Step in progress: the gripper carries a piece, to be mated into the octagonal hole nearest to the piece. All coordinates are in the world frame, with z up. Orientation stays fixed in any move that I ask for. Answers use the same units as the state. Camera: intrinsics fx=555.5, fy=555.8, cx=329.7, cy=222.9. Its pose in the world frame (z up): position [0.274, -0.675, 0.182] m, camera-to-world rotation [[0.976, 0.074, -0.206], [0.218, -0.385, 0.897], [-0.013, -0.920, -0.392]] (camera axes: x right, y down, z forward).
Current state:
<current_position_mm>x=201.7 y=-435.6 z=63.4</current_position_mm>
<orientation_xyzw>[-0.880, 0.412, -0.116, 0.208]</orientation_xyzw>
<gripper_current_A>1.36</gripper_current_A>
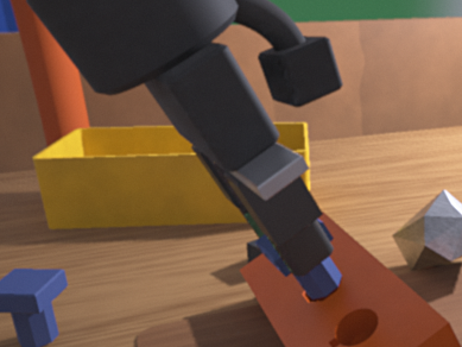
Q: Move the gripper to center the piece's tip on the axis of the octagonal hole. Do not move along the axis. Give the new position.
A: x=197.9 y=-431.9 z=62.9
